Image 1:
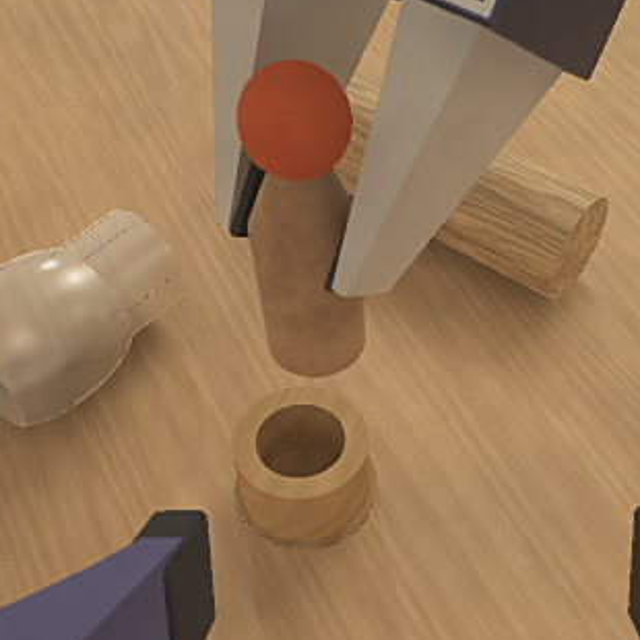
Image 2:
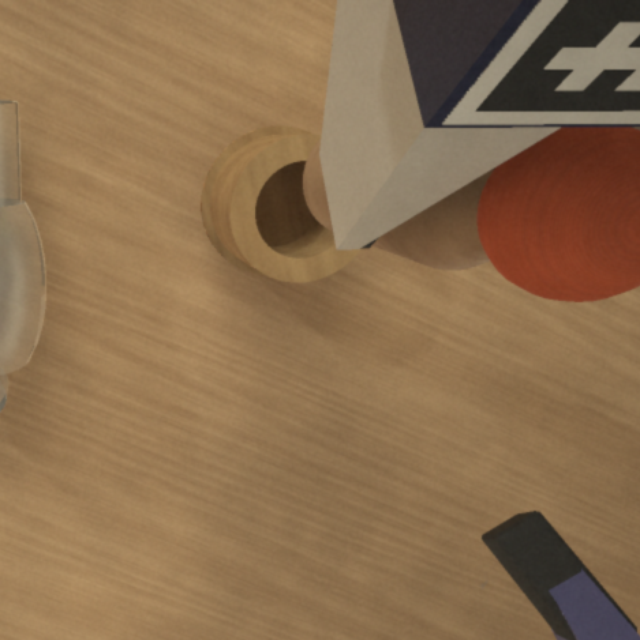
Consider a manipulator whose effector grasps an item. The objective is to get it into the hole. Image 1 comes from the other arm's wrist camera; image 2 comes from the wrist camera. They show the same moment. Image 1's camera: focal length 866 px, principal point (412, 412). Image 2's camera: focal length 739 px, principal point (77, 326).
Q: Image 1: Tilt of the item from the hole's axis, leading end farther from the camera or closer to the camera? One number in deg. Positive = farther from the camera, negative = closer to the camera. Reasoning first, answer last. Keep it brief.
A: If it were straight, the item would be seen about 41° from end-on
It's seen about 40° from end-on
Its back end leans 41 - 40 = 1° closer to the camera, so its leading end points farther from the camera
So: +1
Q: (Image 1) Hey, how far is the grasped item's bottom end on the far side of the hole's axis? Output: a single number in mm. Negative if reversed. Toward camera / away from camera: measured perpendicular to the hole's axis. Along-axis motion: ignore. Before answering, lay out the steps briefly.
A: Image 1: leading end at (316, 340), hole at (300, 440)
Image 2: leading end at (359, 177), hole at (303, 210)
Let g be the gap along the axis, d the offset away from image 1's camera, and s the offset to the right in image 1
s ≈ 5.9 mm
In image 1 it looks 20.5 mm out along the axis: 0.57 g + 0.82 d - 0.02 s = 20.5
In image 2 it looks 7.3 mm out along the axis: 0.34 g - 0.82 d + 0.46 s = 7.3
Solving: g = 27.7 mm, d = 5.9 mm
So: +5.9
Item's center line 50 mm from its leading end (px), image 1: (297, 144)
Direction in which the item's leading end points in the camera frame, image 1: [-0.03, 0.58, 0.82]
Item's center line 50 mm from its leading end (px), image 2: (549, 208)
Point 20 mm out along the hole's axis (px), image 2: (339, 220)
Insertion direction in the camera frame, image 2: [-0.04, -0.25, 0.97]
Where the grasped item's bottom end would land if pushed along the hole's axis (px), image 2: (306, 170)
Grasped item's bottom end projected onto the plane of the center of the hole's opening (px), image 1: (323, 417)
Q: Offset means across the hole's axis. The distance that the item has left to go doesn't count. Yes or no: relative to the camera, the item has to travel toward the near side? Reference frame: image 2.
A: No
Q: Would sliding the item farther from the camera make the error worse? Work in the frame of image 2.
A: No
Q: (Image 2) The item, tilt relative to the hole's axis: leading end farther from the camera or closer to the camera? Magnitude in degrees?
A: Closer, 1°
